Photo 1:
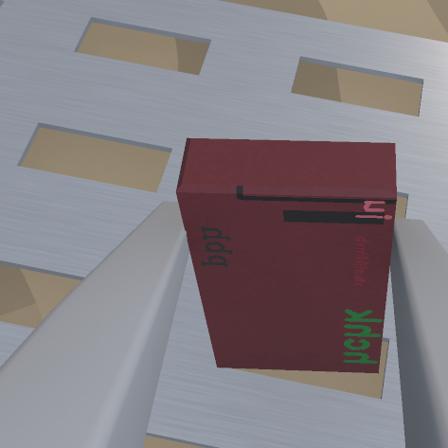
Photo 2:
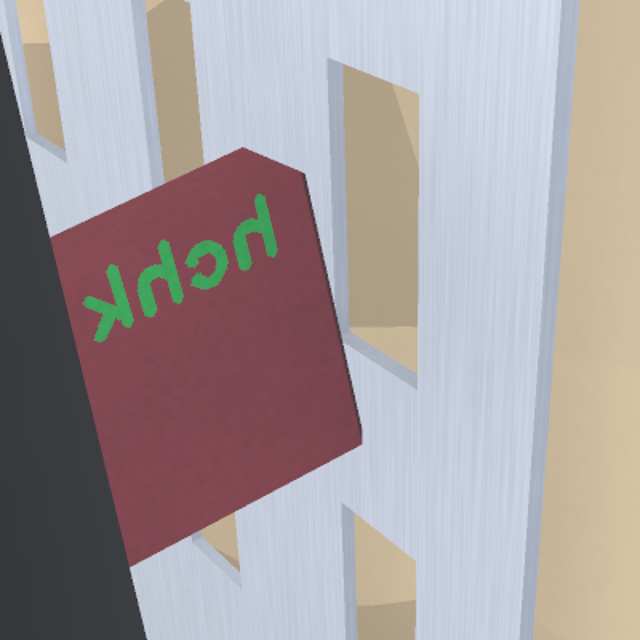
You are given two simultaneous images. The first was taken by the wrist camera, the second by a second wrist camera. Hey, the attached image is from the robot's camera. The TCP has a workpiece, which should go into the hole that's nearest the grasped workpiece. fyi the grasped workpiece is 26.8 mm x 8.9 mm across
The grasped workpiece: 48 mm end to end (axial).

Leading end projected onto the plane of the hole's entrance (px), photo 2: [401, 254]
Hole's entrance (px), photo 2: [373, 228]
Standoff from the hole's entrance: 0.0100 m
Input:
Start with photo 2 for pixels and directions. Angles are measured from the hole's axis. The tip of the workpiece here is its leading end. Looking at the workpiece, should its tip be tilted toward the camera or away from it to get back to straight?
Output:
away
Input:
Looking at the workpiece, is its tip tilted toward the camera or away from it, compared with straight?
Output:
toward
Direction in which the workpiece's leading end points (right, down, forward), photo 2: [0.88, -0.43, 0.19]
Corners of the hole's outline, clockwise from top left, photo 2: [326, 57], [419, 94], [417, 390], [335, 337]
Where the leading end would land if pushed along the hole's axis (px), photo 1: [295, 369]
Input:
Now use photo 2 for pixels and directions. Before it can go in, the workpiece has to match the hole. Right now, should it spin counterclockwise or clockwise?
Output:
clockwise
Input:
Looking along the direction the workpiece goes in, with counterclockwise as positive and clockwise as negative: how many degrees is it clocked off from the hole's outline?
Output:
7°
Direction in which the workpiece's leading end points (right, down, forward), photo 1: [0.02, 0.65, 0.76]
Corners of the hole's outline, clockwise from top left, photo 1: [234, 307], [389, 338], [381, 399], [218, 366]
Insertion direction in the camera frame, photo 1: [-0.08, 0.58, 0.81]
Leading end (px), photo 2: [310, 295]
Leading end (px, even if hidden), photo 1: [299, 348]
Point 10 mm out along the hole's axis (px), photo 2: [283, 267]
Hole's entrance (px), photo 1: [305, 352]
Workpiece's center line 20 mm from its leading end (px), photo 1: [295, 285]
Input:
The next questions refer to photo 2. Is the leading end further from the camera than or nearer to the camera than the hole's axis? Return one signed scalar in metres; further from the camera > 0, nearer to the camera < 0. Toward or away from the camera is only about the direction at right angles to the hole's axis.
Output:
-0.0022
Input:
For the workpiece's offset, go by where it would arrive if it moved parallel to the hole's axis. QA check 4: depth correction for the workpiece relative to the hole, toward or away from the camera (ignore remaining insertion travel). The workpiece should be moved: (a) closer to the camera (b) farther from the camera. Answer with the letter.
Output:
b
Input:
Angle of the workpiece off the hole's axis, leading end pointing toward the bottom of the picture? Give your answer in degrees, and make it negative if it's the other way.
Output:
-3
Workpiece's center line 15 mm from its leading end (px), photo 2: [161, 369]
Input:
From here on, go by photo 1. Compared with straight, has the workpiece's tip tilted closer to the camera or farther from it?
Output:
Closer to the camera.
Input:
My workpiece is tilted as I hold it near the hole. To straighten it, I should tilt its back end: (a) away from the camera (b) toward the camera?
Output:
b
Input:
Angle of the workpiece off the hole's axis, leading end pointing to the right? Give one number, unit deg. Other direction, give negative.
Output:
6
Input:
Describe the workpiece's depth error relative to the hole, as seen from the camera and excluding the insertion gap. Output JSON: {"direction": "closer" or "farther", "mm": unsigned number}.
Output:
{"direction": "closer", "mm": 3.7}
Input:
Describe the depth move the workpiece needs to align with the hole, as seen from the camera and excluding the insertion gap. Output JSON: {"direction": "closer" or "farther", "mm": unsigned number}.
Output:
{"direction": "farther", "mm": 3.7}
